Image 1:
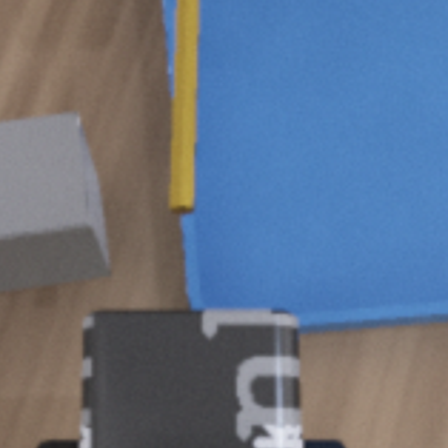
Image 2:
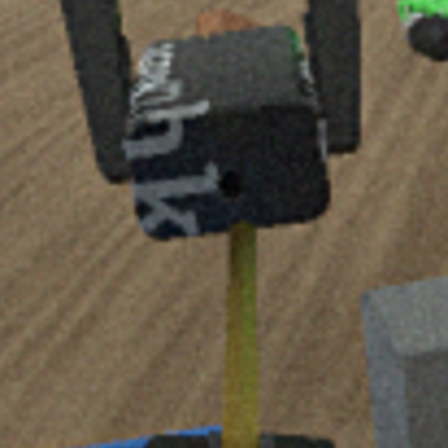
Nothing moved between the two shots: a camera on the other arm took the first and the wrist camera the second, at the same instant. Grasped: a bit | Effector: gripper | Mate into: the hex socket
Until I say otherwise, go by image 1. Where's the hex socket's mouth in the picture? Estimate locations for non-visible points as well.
[189, 327]

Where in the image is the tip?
[182, 211]

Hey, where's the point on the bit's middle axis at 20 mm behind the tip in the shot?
[185, 101]

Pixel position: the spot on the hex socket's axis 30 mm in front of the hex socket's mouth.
[189, 154]

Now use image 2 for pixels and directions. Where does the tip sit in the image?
[242, 233]

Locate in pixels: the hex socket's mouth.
[231, 186]

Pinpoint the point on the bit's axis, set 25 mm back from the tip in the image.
[241, 306]

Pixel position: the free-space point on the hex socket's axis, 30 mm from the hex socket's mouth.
[234, 260]

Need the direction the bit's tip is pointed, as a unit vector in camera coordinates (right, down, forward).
[0.01, -0.39, 0.92]

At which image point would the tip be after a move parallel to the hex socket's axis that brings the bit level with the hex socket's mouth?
[239, 187]

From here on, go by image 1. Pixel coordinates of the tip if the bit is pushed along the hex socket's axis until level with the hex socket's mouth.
[182, 328]

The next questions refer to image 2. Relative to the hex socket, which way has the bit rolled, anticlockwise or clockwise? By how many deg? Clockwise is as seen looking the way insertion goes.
Can't tell exactly from this view: somewhere between 37° clockwise and 2° anticlockwise. I'd look again from closer, or from another side.

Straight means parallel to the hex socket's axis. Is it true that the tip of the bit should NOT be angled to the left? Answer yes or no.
no

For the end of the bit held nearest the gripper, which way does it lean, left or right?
left
